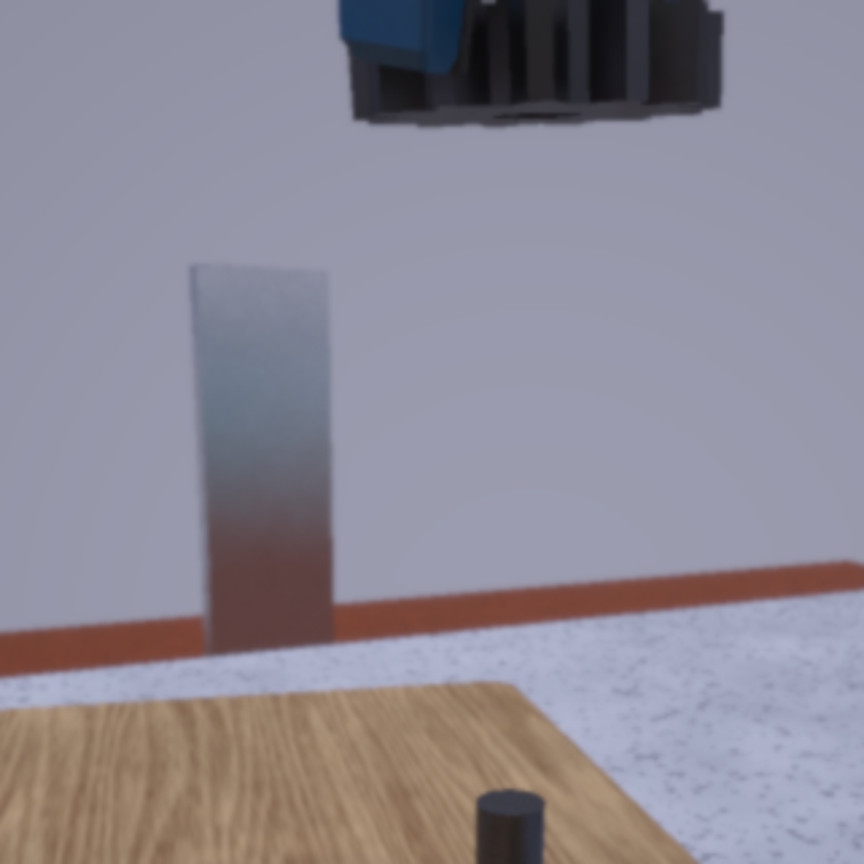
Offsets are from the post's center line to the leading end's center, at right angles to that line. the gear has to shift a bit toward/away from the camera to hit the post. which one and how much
away, 2 mm
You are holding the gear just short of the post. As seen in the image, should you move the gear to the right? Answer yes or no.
No
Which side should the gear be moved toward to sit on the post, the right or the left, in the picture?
left
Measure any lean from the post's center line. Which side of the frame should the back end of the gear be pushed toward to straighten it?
Right
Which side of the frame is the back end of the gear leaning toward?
Left
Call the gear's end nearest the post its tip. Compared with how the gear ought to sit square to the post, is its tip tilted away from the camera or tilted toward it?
Away from the camera
